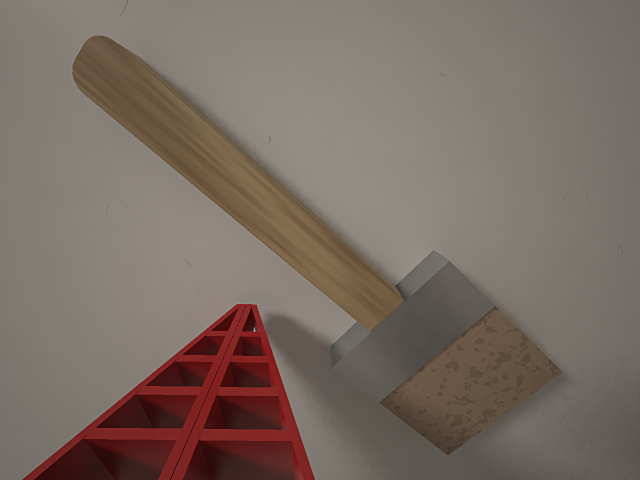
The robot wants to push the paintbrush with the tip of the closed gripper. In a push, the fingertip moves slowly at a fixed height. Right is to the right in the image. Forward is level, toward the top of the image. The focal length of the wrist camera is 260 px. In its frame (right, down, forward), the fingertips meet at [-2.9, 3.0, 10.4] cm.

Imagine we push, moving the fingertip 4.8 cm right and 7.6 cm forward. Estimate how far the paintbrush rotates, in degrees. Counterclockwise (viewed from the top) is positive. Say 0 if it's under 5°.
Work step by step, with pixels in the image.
The push goes from [248, 314] to [380, 103].
In the image, it goes mostly up.
The center of mass is at [380, 305].
The push's line passes left of the center of mass.
Pushing up, left of the center of mass, turns it clockwise.
Answer: -36
